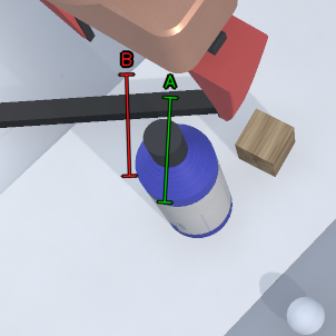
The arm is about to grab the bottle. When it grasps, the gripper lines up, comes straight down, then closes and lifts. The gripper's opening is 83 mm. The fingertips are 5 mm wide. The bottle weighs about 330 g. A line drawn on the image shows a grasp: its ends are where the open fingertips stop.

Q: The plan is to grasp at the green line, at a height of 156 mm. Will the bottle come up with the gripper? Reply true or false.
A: true
